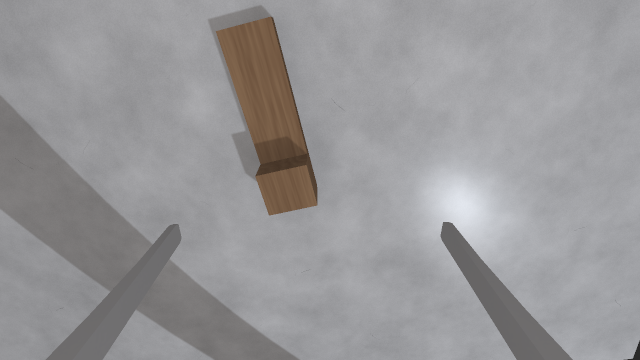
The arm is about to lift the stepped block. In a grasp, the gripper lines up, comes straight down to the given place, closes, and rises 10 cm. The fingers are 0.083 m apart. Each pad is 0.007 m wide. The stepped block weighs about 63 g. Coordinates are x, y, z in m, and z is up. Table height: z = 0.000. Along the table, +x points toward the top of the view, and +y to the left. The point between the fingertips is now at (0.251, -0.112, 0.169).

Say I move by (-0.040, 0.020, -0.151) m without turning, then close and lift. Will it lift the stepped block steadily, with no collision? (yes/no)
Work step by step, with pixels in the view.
Open fingertips: (238, 168) and (339, 167)
Their height above the table: 0.018 m
Way in: clear.
The fingers overlap it by 0.020 m from their tips.
Width at the pads: 0.042 m
Once gripped, the pads press on it about 5° from head-on.
Weight: about 63 g
Center of mass: (278, 141), 0.021 m horizontally from the middle of where it's gripped
The pads can hold that.
Answer: yes

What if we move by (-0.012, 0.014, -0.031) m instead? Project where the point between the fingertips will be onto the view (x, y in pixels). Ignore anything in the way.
(280, 211)

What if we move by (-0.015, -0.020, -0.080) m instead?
(347, 173)

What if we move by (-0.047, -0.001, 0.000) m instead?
(315, 333)

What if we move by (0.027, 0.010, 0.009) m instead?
(271, 159)
